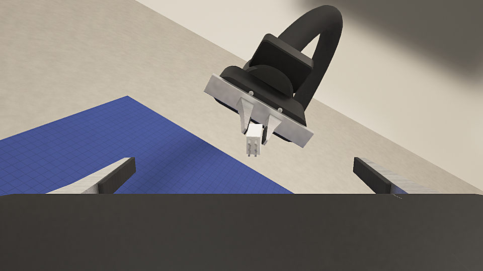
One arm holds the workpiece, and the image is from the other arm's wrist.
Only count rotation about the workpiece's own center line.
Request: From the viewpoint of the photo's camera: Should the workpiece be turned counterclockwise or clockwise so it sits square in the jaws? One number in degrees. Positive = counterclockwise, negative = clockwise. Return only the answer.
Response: -30
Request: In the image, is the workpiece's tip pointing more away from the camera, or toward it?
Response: toward
